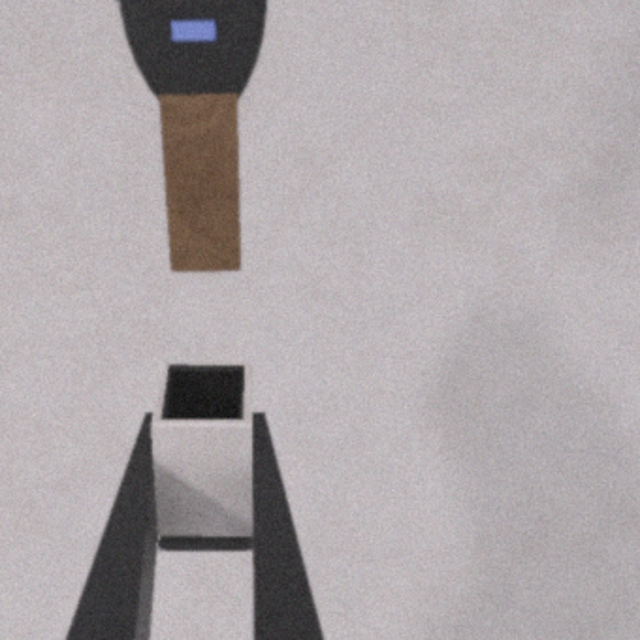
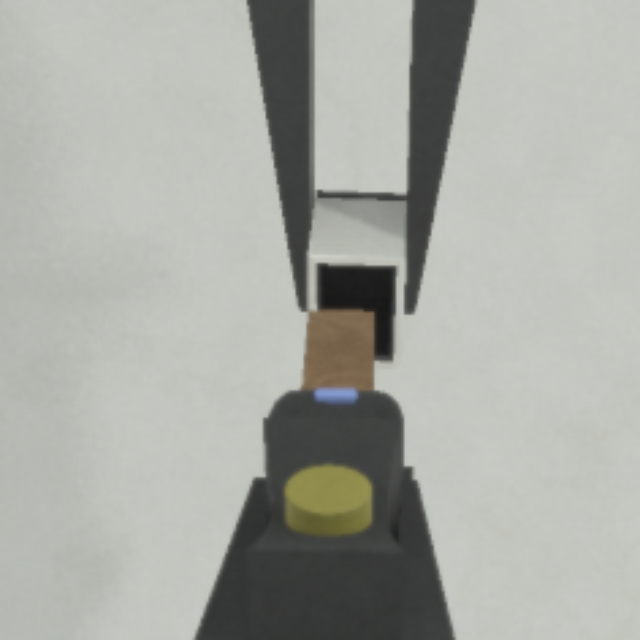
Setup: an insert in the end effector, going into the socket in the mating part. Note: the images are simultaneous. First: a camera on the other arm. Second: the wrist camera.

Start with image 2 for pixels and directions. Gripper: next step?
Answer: Move the insert 1.7 mm right and 8.6 mm away from the camera. Then push it straight in.
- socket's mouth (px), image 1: [204, 390]
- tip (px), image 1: [207, 250]
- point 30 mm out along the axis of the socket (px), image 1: [200, 214]
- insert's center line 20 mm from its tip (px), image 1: [200, 107]
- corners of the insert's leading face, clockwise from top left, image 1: [177, 232], [239, 230], [239, 271], [172, 272]
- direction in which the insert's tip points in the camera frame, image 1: [0.02, 0.81, 0.58]
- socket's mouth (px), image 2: [355, 313]
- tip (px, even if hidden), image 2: [341, 352]
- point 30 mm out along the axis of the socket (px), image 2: [349, 410]
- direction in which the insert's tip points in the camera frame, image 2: [-0.02, -0.59, 0.81]
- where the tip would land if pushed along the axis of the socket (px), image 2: [348, 266]
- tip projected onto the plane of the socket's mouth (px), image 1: [210, 418]
